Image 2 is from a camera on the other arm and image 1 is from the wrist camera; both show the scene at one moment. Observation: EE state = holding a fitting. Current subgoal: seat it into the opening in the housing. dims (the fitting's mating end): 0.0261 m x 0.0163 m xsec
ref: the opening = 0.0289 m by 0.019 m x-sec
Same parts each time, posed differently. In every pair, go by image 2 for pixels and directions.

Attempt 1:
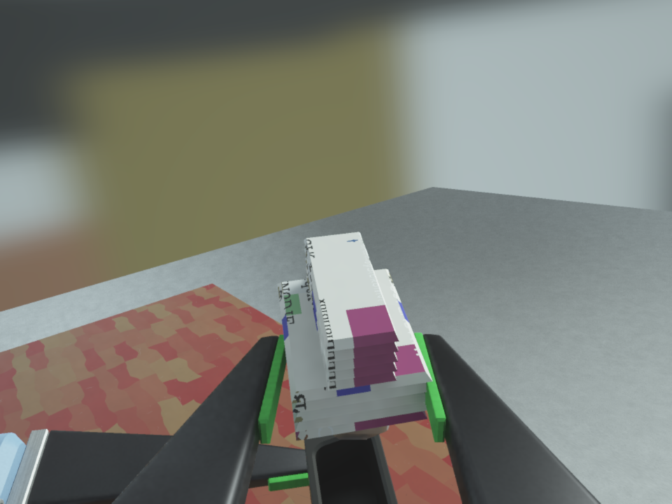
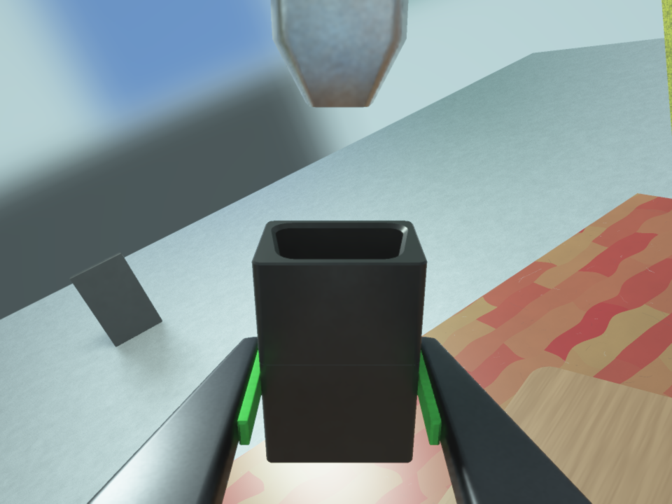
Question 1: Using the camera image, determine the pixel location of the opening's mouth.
(339, 239)

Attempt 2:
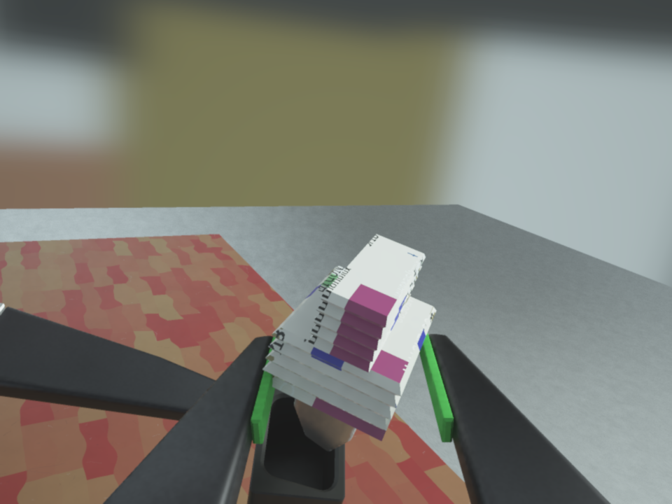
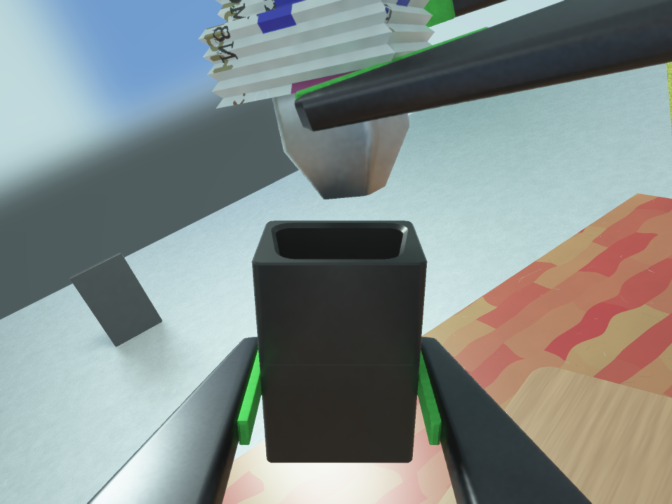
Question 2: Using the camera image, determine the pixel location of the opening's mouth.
(339, 239)
